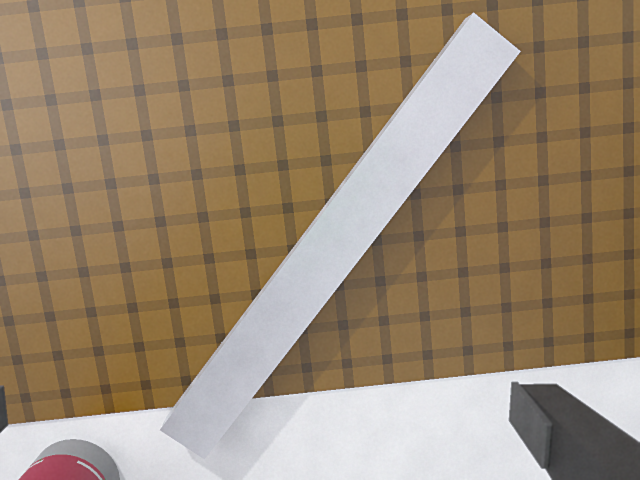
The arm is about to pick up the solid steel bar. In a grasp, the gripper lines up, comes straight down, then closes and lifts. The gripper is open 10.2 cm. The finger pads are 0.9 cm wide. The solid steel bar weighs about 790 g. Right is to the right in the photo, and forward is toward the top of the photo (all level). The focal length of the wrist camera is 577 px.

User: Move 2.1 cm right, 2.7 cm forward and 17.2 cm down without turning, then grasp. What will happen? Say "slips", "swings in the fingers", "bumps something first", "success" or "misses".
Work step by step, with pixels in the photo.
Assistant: Open fingertips: (228, 187) and (436, 187)
Their height above the table: 0.5 cm
Way in: clear.
The fingers overlap it by 1.0 cm from their tips.
Width at the pads: 3.7 cm
Once gripped, the pads press on it about 30° from head-on.
Weight: about 790 g
Center of mass: (329, 248), 3.8 cm horizontally from the middle of where it's gripped
That's more twist than the pads can resist.
Answer: swings in the fingers

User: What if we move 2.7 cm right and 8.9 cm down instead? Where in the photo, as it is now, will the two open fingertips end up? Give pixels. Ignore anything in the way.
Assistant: (213, 286) and (499, 285)
